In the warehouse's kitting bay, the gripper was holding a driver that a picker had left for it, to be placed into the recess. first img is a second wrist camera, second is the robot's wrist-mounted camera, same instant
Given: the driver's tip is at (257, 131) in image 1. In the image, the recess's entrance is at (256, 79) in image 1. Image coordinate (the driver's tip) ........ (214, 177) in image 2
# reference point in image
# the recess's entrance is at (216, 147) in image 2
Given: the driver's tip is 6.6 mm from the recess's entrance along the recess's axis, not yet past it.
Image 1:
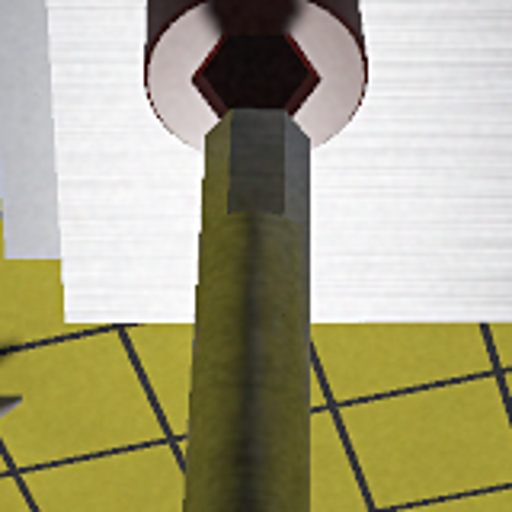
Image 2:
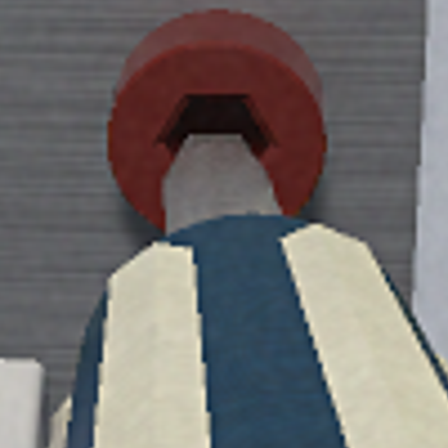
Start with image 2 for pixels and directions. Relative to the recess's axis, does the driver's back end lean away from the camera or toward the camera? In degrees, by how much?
Toward, 14 degrees
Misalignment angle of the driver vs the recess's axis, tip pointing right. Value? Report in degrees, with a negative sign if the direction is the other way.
-2
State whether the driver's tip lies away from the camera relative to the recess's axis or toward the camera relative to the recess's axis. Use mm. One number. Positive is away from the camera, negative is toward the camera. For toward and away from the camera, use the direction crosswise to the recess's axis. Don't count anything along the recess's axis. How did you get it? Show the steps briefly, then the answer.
Image 2: tip at (214, 177), recess at (216, 147)
Image 1: tip at (257, 131), recess at (256, 79)
Let g be the gap along the axis, d the offset away from image 2's camera, and s the offset to the right in image 2
s ≈ 0.1 mm
In image 2 it looks 2.5 mm out along the axis: 0.36 g + 0.93 d = 2.5
In image 1 it looks 4.1 mm out along the axis: 0.64 g - 0.76 d - 0.1 s = 4.1
Solving: g = 6.6 mm, d = 0.1 mm
Answer: 0.1
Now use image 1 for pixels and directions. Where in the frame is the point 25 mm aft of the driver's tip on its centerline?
(248, 436)
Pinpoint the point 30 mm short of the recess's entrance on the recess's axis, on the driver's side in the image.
(270, 367)
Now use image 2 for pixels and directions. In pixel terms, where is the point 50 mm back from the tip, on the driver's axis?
(234, 290)
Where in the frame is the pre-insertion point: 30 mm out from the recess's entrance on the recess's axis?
(203, 291)
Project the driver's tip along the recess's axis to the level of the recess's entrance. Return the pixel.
(217, 148)
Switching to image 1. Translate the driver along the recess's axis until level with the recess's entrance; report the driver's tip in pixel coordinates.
(255, 78)
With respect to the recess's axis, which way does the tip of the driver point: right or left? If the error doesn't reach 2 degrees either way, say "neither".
Right
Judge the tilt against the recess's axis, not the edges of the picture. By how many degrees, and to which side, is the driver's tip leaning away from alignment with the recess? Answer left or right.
4 degrees, right
